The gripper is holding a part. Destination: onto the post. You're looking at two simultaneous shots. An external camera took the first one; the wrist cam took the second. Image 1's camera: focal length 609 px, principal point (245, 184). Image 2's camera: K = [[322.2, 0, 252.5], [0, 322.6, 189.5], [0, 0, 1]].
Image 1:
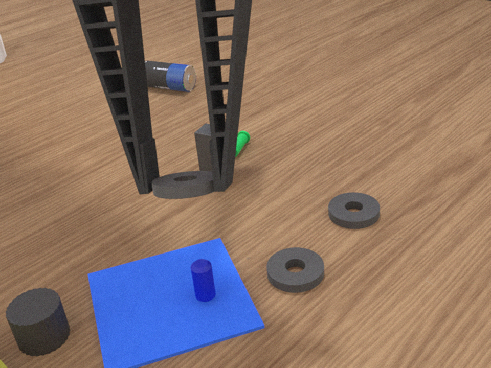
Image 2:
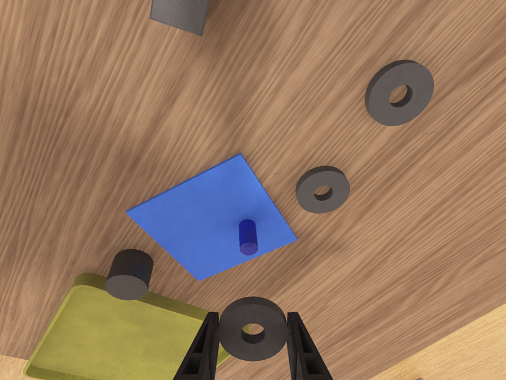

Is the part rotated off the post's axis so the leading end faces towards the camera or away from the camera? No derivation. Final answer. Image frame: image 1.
towards

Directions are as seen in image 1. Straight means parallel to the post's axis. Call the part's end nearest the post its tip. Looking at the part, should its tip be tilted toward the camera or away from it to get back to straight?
away

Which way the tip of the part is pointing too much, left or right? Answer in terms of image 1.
It points too much to the left.

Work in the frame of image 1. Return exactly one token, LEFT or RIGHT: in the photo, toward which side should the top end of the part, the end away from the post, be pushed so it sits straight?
LEFT

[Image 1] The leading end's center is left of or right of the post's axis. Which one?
left

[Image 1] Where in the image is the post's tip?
(200, 263)

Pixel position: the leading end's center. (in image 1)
(186, 190)

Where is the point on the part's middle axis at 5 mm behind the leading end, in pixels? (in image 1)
(185, 180)

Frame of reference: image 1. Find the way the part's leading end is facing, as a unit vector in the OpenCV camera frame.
[0.09, 0.97, 0.23]

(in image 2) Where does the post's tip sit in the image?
(249, 251)

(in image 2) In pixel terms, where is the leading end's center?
(253, 324)

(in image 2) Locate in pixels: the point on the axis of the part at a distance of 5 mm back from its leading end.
(253, 332)

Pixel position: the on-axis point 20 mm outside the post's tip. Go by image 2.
(251, 277)

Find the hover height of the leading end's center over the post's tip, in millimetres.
48.3 mm

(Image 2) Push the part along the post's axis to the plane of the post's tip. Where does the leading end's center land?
(247, 252)

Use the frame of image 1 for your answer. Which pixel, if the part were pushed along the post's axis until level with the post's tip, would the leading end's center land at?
(198, 263)

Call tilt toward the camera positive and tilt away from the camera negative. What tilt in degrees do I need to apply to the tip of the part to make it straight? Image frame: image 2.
+19°
